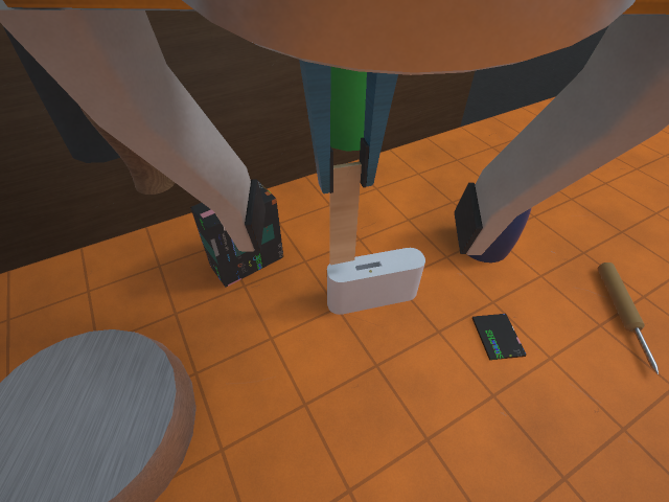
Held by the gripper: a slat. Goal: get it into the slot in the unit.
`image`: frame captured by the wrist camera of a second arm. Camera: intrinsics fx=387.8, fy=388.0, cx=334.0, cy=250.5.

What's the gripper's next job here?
Move the slat 16.7 mm to the right and 6.9 mm further from the camera. Then slide it straight in.
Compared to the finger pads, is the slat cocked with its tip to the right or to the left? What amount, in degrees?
0.1 degrees left
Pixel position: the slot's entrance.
(368, 265)
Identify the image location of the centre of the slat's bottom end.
(342, 261)
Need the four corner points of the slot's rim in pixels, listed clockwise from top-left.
(355, 265), (379, 261), (381, 265), (356, 270)
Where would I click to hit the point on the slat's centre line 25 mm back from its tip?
(343, 232)
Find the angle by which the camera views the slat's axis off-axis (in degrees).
41.8
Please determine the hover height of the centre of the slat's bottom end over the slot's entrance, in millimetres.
9.8
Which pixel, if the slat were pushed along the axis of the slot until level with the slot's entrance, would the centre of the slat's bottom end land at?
(341, 271)
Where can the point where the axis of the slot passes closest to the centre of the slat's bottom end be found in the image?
(369, 255)
